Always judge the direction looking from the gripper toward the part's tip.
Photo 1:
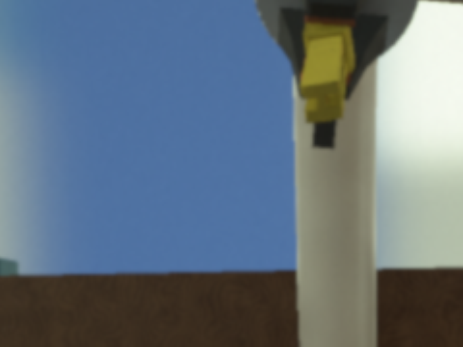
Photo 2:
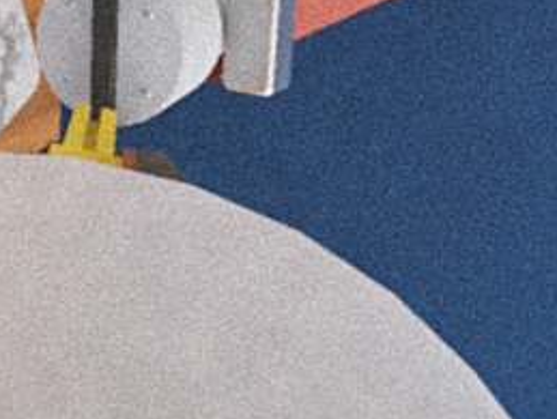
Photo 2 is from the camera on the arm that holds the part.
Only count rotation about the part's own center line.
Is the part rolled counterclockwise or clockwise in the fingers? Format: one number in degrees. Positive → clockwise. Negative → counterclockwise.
14
